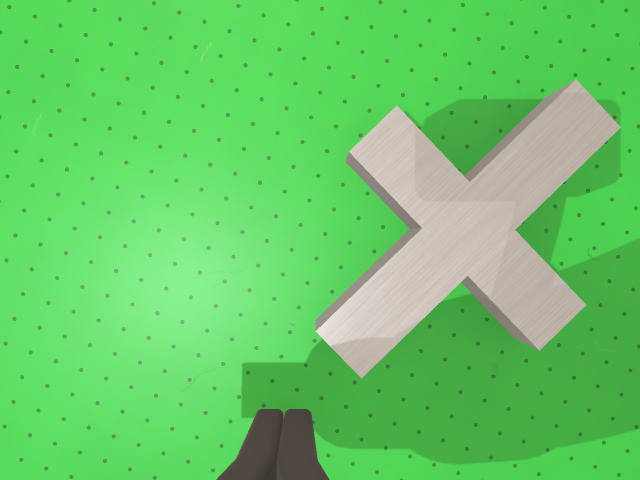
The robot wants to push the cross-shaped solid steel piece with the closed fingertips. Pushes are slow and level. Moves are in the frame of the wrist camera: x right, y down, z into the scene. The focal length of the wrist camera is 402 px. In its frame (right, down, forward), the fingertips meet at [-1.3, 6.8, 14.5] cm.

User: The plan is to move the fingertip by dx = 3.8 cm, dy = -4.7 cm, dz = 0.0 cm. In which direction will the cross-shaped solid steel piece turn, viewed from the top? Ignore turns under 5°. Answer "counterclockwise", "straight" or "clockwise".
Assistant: straight

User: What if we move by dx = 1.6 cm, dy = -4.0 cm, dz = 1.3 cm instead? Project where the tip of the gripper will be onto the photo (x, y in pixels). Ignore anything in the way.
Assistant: [328, 309]
